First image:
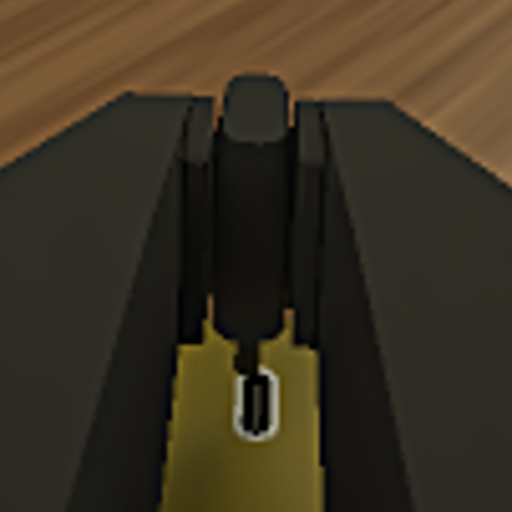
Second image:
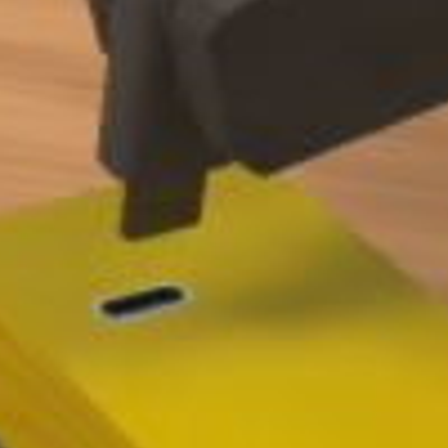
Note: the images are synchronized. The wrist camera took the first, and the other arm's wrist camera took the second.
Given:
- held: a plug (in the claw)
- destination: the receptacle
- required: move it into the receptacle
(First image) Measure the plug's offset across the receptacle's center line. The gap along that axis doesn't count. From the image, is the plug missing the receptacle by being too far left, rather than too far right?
Yes
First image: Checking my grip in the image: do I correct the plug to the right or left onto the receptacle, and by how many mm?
Right, 1.1 mm
